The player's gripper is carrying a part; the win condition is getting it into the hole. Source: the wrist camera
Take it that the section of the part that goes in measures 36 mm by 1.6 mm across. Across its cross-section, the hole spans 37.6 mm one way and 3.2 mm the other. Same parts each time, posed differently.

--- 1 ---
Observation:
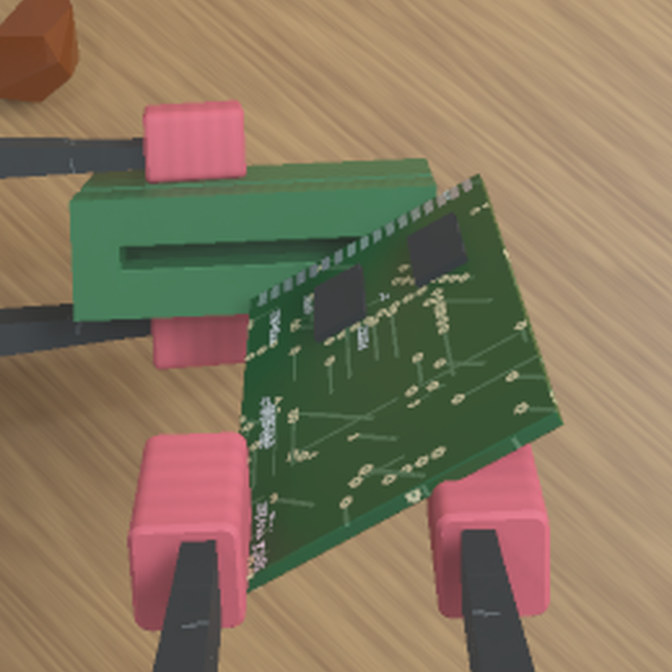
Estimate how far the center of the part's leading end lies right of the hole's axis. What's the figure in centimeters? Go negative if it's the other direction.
1.5

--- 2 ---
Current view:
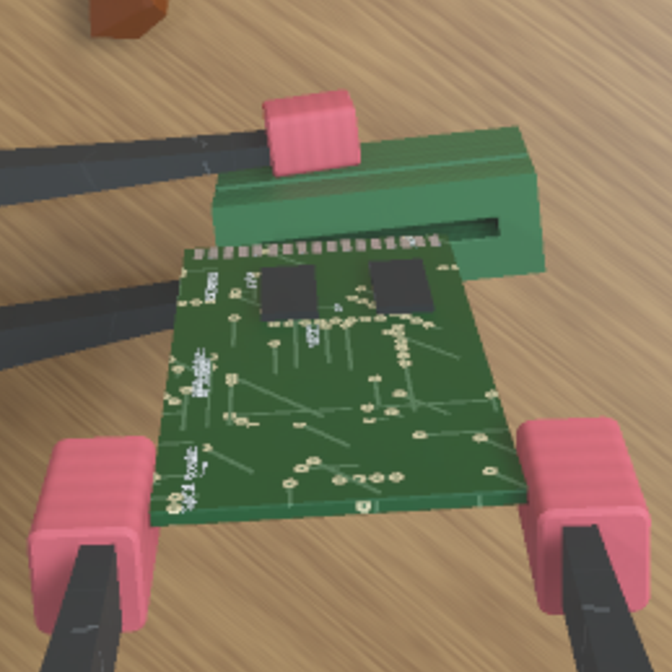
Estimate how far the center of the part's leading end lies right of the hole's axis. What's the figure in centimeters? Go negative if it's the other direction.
-0.9

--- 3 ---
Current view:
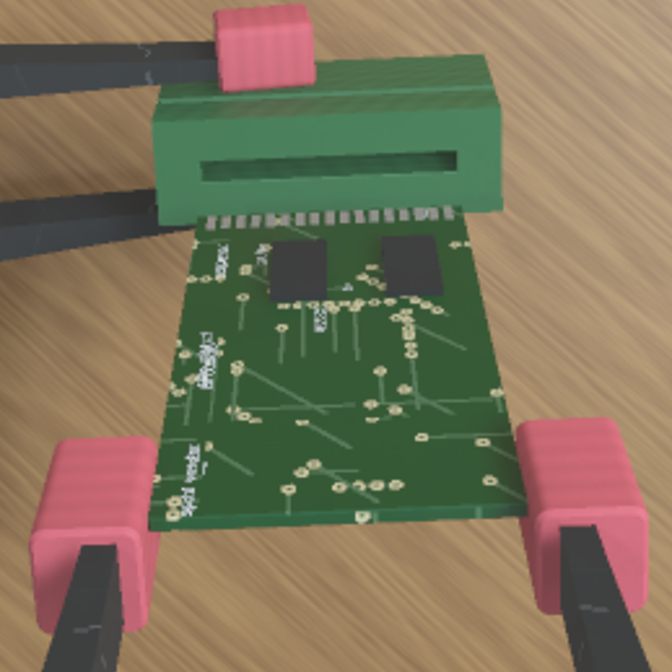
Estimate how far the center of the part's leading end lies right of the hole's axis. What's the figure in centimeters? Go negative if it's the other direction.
0.0

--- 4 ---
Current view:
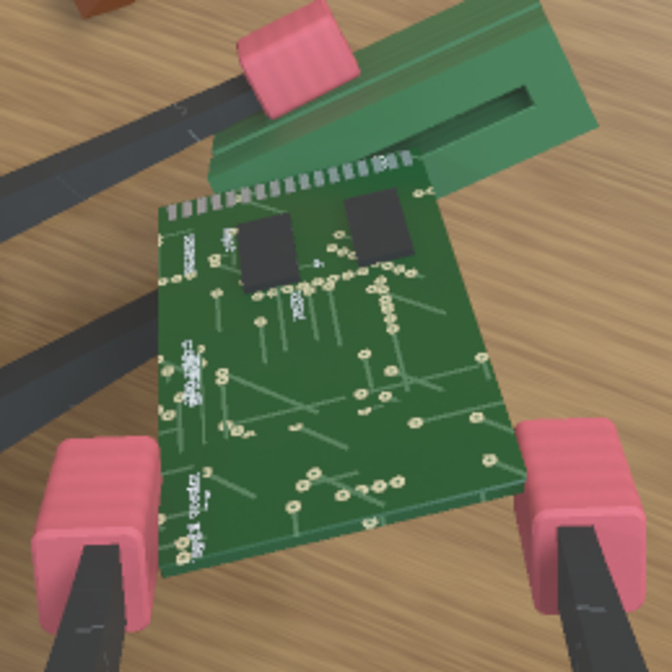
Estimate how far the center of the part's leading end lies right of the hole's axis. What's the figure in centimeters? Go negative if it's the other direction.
-1.5

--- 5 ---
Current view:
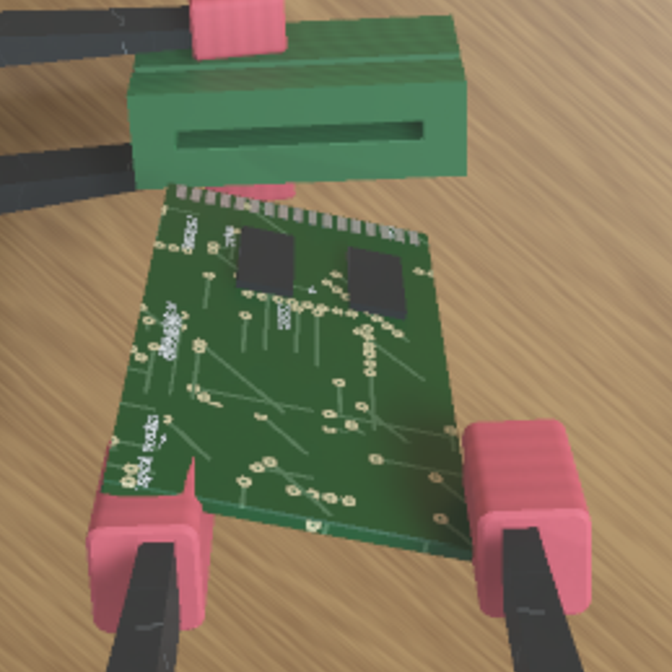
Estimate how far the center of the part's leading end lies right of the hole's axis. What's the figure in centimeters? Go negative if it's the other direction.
0.0

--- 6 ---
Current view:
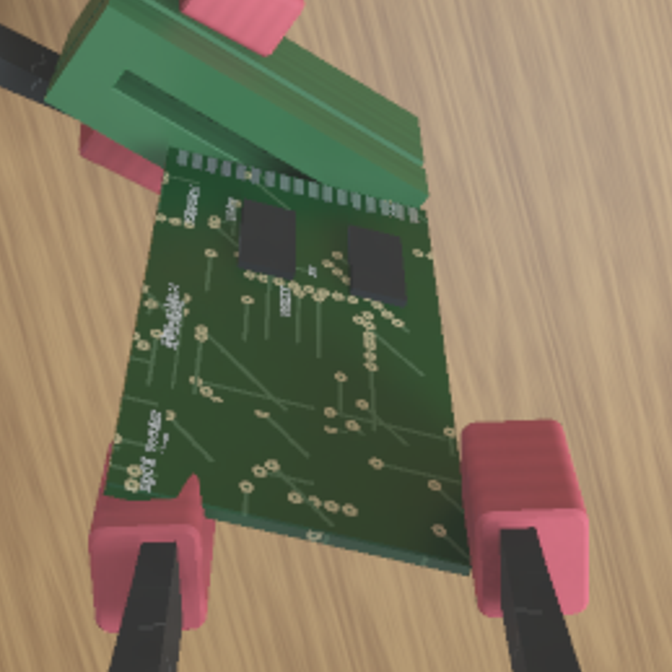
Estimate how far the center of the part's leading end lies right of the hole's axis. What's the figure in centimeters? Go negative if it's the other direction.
0.8

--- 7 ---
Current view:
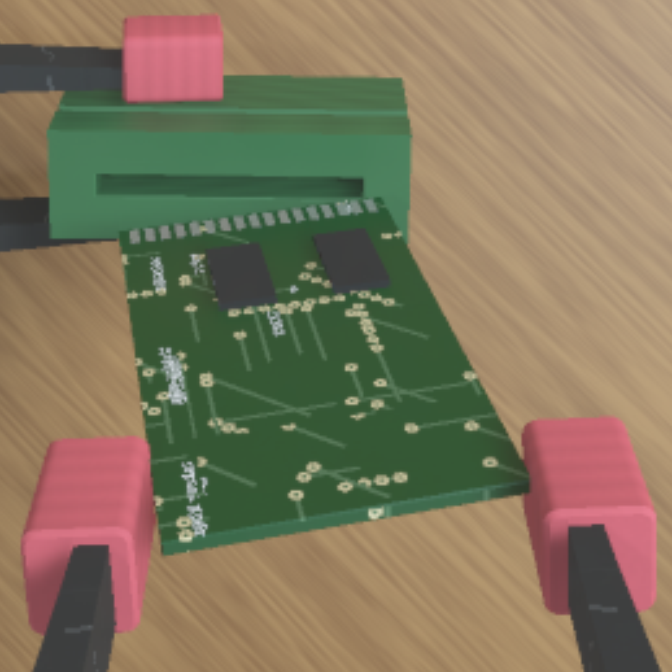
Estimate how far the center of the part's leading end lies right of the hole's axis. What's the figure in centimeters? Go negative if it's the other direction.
0.4
